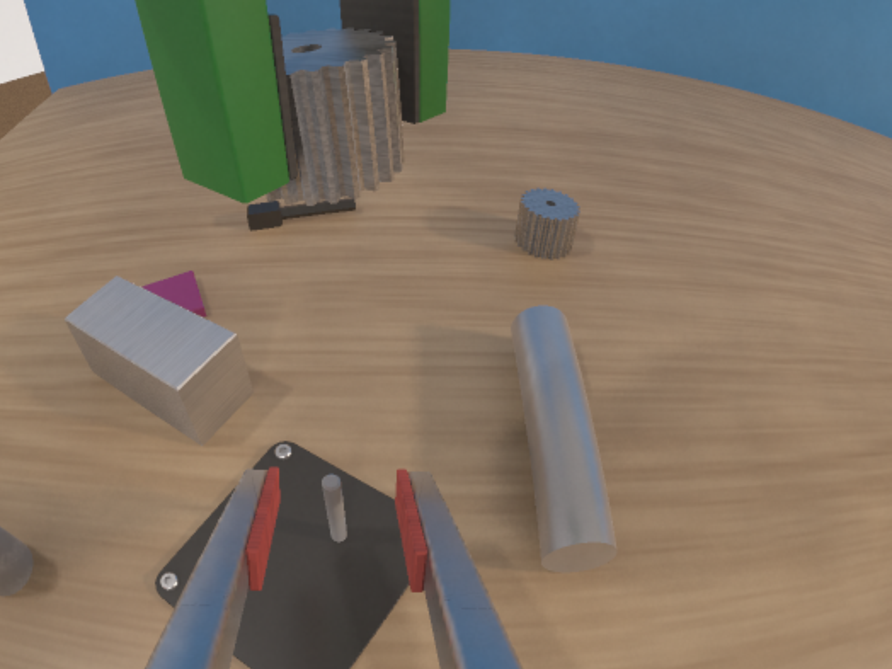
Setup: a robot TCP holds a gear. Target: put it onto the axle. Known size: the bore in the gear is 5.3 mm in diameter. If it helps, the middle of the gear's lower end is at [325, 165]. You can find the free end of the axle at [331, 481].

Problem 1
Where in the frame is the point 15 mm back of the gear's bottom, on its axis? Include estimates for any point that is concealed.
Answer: [313, 92]
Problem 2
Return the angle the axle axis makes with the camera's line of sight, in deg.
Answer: 30
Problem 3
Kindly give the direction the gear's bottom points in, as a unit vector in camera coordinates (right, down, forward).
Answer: [0.12, 0.64, 0.76]
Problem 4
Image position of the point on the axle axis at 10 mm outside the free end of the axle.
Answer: [327, 460]
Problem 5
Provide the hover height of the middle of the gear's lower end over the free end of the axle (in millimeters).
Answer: 75.2
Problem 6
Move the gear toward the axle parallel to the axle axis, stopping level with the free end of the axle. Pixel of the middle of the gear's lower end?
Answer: [346, 409]
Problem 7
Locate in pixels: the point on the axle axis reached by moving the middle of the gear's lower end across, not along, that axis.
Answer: [295, 235]
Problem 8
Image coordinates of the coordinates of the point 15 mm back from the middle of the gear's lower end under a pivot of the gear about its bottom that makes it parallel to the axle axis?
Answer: [318, 92]
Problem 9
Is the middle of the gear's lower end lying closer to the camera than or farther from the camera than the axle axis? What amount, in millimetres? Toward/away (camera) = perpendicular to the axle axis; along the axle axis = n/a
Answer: 22.8 mm farther
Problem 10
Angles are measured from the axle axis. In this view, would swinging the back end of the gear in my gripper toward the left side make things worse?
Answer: Yes
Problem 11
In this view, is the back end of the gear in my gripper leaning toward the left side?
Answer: Yes
